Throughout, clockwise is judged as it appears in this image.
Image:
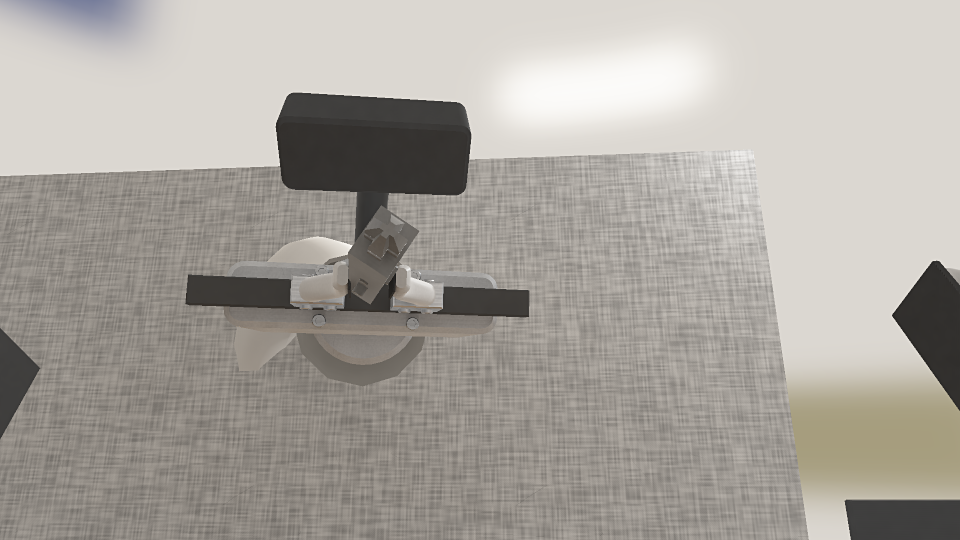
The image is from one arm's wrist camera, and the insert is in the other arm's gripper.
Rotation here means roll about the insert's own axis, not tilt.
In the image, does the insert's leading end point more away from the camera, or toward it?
toward
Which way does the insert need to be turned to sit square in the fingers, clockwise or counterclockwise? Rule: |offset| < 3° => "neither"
counterclockwise
